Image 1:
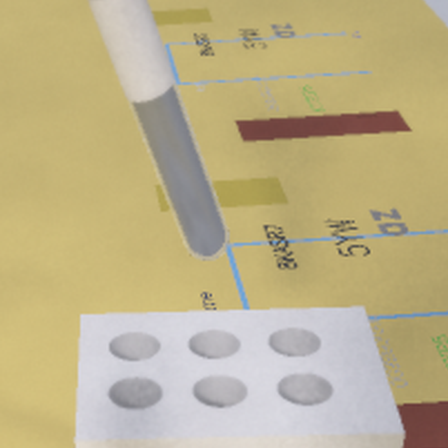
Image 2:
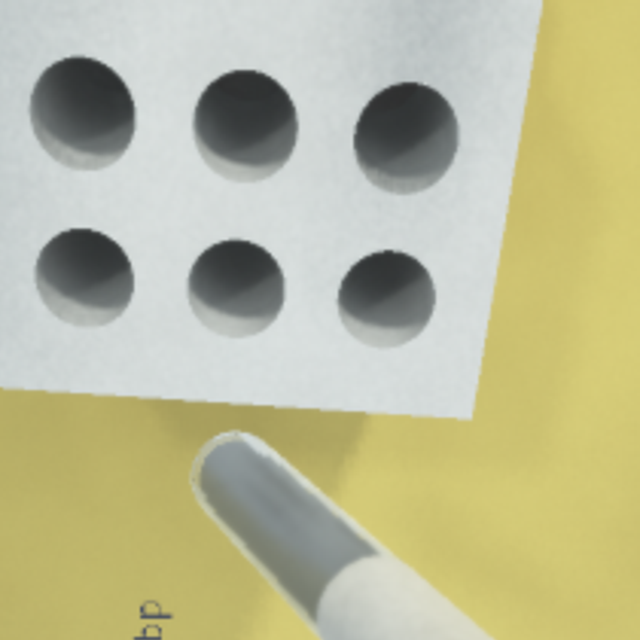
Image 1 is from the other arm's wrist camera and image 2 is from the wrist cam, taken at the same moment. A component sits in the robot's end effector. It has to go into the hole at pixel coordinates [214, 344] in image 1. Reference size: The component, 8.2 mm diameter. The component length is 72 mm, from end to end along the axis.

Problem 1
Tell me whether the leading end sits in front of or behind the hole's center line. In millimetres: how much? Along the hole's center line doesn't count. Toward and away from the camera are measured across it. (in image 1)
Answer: Behind, 12.7 mm
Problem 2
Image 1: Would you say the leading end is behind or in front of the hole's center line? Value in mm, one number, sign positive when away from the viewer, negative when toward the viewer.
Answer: 12.7
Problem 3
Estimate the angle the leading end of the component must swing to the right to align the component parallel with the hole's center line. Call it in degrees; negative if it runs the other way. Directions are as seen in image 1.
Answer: -17
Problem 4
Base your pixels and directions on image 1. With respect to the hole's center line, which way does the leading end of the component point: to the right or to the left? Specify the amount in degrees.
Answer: Right, 17°
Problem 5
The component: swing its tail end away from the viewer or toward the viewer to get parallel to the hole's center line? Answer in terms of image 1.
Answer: Away
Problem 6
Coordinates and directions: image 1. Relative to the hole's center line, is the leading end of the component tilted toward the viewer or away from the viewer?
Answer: Away
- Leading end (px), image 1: [213, 254]
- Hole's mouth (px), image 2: [236, 289]
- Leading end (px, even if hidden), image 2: [222, 465]
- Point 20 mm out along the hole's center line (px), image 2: [231, 371]
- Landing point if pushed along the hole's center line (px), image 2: [225, 416]
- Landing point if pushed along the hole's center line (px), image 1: [211, 306]
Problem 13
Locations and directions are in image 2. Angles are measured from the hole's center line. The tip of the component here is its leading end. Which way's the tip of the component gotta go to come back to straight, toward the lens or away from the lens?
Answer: Toward
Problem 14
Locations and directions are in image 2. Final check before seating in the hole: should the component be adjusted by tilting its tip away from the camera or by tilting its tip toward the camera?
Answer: It should be adjusted by tilting its tip 9° toward the camera.
